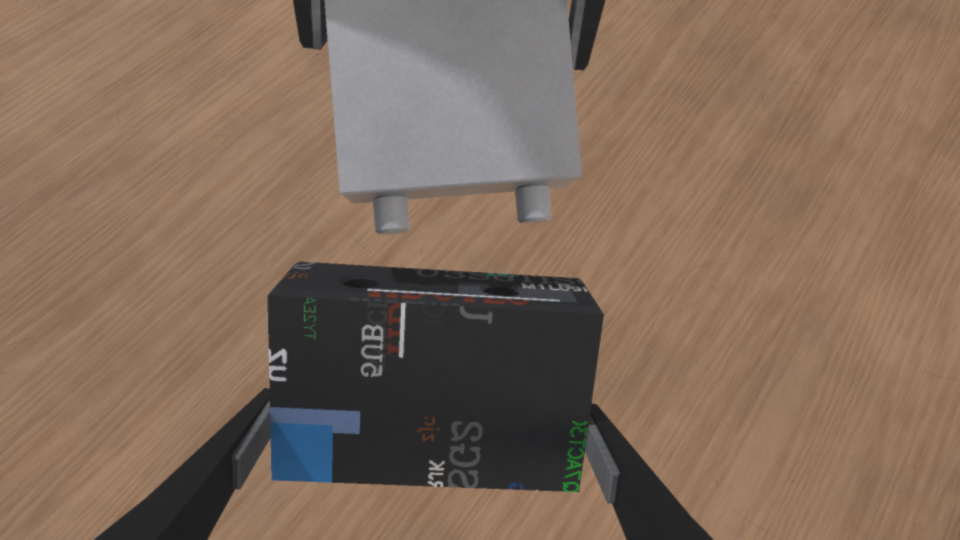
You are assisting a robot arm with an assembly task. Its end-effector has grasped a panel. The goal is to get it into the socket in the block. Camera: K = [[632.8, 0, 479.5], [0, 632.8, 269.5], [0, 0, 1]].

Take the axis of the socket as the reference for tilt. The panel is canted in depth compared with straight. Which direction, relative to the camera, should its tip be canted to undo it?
Away from the camera
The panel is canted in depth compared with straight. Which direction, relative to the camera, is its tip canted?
Toward the camera
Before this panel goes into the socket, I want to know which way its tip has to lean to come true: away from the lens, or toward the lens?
Away from the lens
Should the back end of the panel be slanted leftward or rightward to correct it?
It should be slanted rightward.
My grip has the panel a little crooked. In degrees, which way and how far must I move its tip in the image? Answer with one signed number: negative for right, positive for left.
8°
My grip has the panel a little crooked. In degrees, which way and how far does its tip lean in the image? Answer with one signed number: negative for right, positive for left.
-8°
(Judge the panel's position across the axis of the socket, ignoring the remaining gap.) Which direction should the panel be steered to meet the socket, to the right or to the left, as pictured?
It should be steered to the left.
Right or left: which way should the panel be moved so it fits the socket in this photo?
left
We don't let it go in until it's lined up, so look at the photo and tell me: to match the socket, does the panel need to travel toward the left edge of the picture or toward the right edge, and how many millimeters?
Toward the left edge, 6.0 mm
